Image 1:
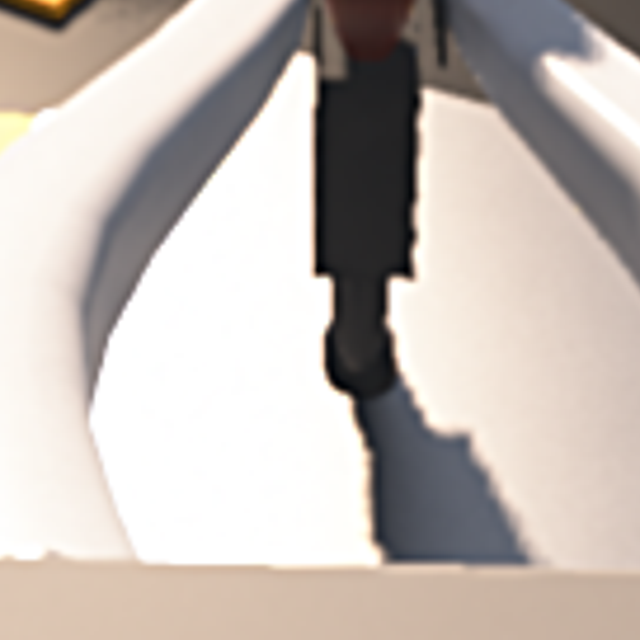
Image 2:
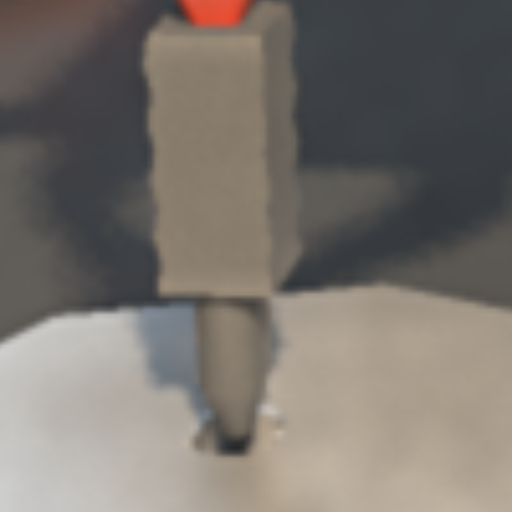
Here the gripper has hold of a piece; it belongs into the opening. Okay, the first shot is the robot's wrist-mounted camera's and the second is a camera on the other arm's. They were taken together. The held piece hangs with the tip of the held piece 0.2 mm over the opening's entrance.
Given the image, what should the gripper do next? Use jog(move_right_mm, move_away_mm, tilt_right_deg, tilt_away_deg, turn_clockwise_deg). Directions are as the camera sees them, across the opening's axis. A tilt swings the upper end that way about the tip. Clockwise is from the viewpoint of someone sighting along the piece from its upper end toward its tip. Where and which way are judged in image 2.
jog(-0.2, -0.1, 0, 0, 0)
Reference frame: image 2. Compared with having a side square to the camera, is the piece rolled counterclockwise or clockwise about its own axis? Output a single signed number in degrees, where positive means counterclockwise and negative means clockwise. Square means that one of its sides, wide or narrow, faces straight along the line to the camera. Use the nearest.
-14
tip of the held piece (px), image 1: [357, 353]
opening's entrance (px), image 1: [359, 353]
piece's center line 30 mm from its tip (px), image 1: [365, 95]
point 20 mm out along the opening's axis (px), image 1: [364, 184]
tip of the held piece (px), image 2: [238, 427]
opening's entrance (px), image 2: [235, 429]
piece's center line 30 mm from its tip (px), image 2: [222, 88]
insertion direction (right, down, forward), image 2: [0.04, 0.86, 0.51]
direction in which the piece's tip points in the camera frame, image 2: [0.04, 0.86, 0.51]
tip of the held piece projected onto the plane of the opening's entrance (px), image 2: [238, 429]
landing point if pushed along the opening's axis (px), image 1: [357, 355]
